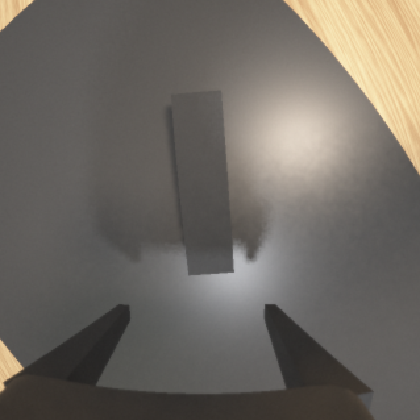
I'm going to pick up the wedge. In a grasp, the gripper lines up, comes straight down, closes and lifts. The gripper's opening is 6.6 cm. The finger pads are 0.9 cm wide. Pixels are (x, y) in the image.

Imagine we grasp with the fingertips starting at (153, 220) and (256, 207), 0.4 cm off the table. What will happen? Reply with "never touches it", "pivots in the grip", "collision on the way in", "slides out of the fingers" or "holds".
holds
